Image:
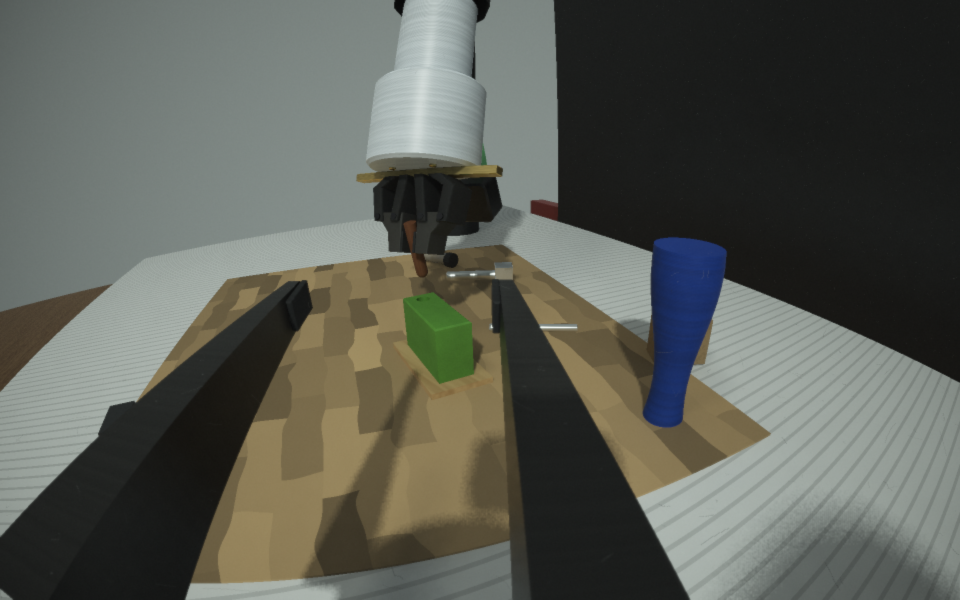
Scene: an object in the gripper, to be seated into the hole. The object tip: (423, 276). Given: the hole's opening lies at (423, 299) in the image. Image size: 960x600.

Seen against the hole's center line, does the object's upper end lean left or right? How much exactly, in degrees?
9° left
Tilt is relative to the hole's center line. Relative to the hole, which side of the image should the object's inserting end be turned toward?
Left
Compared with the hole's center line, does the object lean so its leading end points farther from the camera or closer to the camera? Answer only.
farther
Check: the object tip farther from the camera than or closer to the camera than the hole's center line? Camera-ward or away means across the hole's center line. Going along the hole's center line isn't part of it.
farther
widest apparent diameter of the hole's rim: 13 px
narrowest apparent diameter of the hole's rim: 5 px
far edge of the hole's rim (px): (423, 296)
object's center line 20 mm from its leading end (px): (417, 251)
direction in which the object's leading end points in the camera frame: [0.16, 0.84, 0.52]
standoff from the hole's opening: 10 mm
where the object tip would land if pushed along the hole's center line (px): (424, 289)
